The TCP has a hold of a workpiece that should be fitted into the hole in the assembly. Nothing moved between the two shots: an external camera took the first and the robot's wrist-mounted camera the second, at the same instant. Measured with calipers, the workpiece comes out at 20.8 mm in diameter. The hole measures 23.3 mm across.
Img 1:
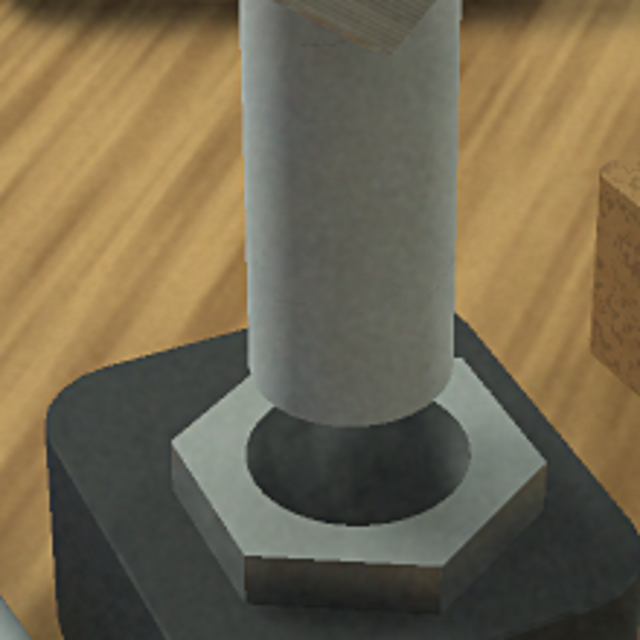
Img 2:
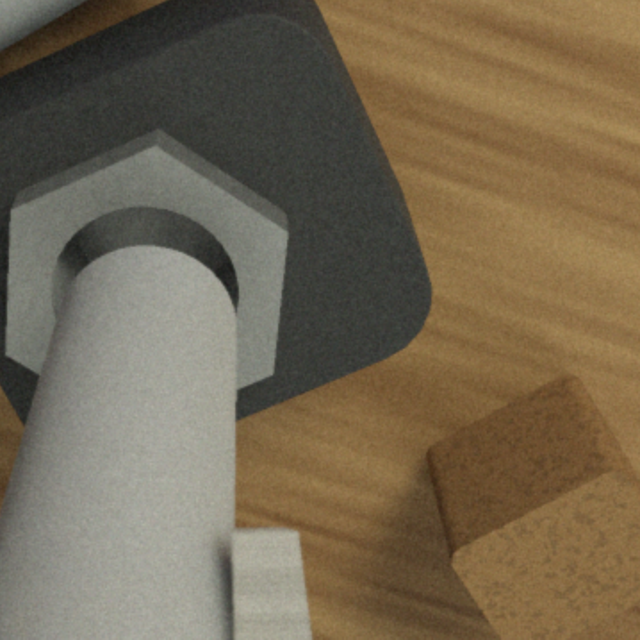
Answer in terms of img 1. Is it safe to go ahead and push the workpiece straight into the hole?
Not yet. Shift the workpiece 1.0 mm closer to the camera. Then push it straight in.
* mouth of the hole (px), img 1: (358, 451)
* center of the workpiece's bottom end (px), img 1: (351, 362)
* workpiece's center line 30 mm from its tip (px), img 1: (350, 114)
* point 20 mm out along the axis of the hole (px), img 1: (359, 295)
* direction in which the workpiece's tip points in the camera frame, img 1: [-0.02, 0.85, 0.52]
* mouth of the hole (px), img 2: (144, 294)
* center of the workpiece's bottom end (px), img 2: (147, 328)
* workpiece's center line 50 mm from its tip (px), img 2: (107, 598)
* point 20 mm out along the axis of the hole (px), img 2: (133, 371)
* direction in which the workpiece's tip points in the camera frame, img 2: [-0.01, -0.33, 0.95]
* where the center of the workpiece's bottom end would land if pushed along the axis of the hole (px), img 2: (152, 288)
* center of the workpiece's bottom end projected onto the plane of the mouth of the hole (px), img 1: (351, 445)
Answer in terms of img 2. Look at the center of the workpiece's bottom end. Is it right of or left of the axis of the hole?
right
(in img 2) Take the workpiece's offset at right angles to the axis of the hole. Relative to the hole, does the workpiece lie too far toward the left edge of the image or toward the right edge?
It lies too far toward the right edge.
